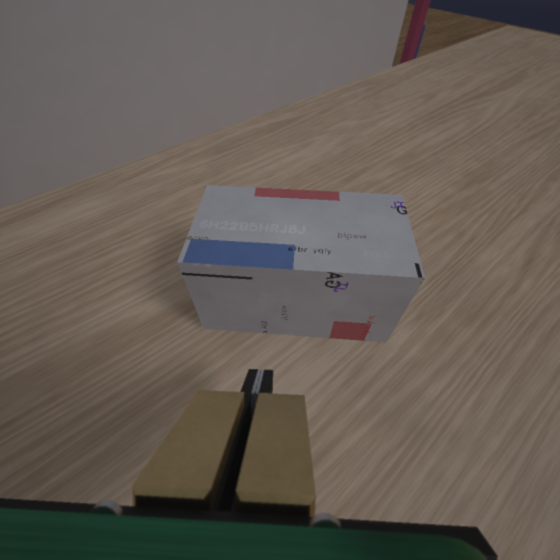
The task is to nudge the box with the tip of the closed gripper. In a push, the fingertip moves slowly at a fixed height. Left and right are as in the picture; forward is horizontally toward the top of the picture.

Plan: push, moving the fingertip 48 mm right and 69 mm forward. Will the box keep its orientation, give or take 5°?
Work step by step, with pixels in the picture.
The push goes from (260, 389) to (352, 264).
In the picture, it goes mostly up.
The center of mass is at (298, 265). Projected to the push's height, it's at (299, 247).
The push's line passes right of the center of mass.
Pushing up, right of the center of mass, turns it counterclockwise.
Answer: No.
